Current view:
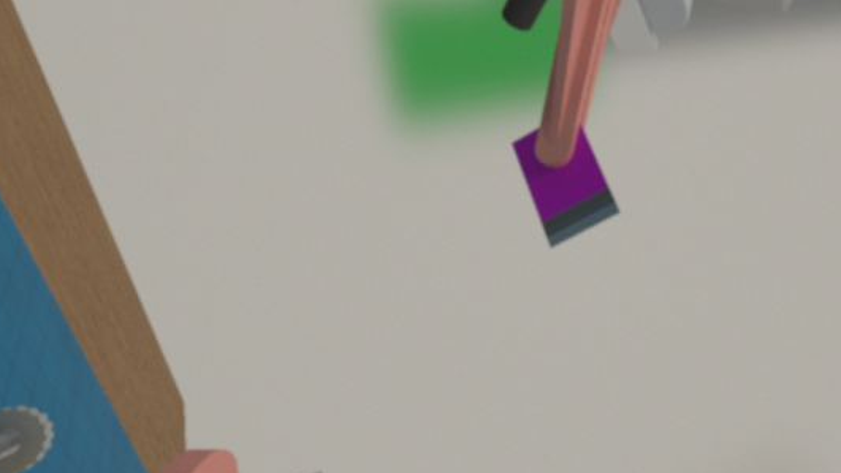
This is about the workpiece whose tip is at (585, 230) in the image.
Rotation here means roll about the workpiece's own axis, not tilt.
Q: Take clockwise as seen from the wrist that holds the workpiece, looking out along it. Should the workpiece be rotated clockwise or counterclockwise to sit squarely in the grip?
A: Counterclockwise
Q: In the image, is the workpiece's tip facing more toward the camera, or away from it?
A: Toward
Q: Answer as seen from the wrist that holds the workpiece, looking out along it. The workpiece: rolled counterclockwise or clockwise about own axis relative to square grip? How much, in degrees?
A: Clockwise, 3.5°
